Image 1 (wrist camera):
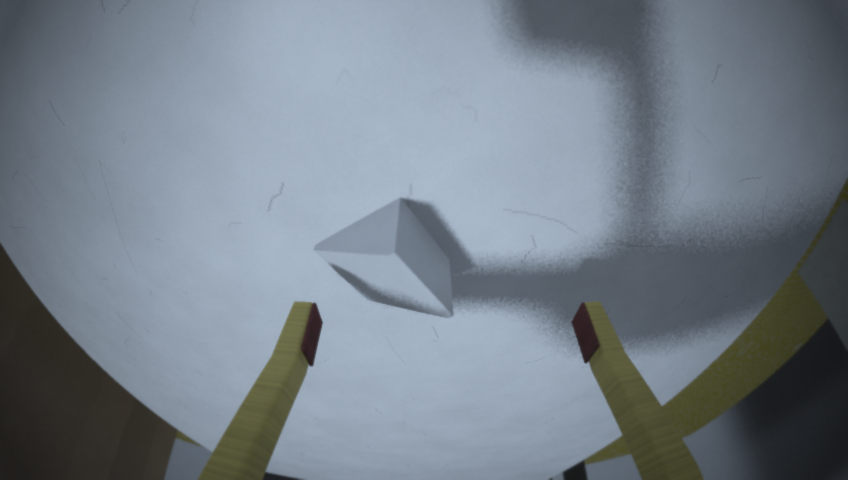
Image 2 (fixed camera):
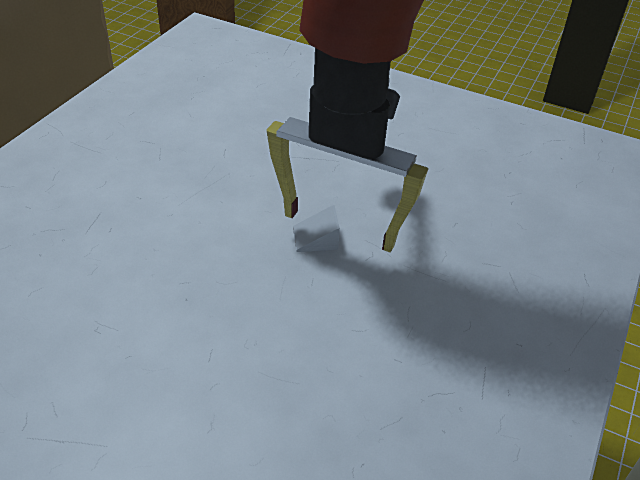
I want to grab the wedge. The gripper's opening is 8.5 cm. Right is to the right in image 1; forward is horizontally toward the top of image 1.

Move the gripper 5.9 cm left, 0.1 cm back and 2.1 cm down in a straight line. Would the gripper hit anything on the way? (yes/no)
yes
